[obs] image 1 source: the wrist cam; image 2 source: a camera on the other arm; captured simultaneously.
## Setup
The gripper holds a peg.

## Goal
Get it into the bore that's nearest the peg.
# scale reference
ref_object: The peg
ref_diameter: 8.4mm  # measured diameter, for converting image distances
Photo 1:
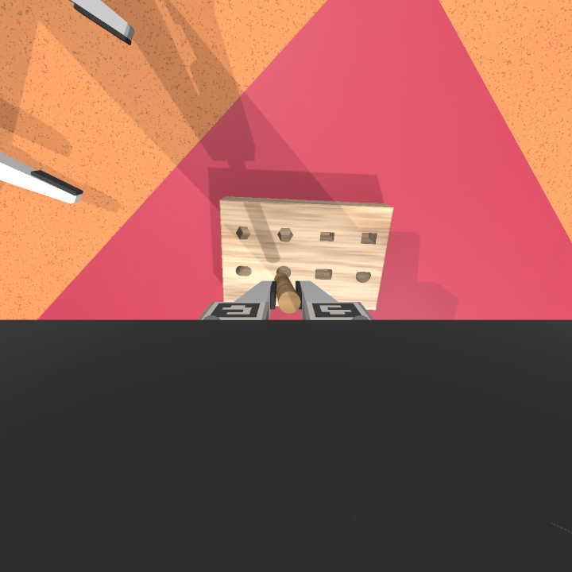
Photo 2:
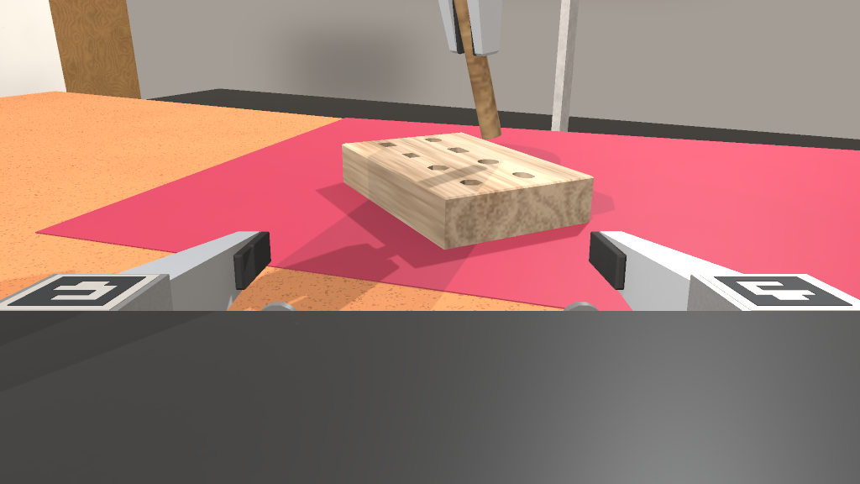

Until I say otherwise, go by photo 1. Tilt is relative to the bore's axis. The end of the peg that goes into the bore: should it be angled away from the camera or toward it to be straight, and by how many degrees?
Toward the camera, 14°

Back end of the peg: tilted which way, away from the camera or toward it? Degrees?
Toward the camera, 14°

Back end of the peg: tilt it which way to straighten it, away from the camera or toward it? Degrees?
Away from the camera, 14°

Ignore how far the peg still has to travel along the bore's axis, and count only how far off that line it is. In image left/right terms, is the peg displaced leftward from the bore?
Yes

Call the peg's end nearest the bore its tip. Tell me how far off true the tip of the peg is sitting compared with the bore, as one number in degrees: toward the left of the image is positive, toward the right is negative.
3°

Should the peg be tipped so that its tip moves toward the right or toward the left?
Its tip should move toward the right.
